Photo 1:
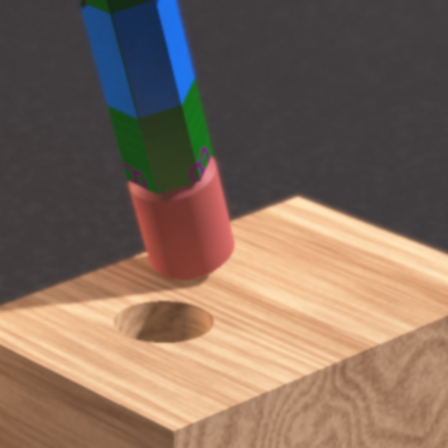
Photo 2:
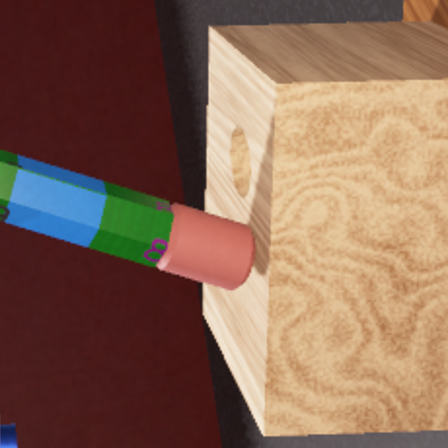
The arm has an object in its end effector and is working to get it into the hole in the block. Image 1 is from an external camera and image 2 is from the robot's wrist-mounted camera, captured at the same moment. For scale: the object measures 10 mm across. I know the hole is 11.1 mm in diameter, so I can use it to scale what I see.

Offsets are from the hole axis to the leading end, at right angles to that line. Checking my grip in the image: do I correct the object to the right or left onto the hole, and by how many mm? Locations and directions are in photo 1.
Left, 3.3 mm
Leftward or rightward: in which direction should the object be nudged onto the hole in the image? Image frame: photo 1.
Leftward
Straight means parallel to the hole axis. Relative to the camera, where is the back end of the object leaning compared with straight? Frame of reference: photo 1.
Toward the camera
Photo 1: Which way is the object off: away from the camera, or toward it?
away
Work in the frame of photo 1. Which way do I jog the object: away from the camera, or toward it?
toward
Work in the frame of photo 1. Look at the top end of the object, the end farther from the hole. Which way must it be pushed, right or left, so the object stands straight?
Right
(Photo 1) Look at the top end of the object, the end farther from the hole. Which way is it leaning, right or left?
Left
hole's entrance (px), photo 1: (163, 321)
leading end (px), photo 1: (193, 257)
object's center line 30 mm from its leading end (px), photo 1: (138, 41)
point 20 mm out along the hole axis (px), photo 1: (164, 150)
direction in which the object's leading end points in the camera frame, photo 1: [0.24, 0.73, 0.64]
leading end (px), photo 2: (244, 259)
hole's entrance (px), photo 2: (240, 161)
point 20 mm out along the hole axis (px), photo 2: (112, 165)
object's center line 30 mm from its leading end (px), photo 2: (53, 201)
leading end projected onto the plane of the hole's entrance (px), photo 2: (253, 258)
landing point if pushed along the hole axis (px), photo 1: (193, 269)
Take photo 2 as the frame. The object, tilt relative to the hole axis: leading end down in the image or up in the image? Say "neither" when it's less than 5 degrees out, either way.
down
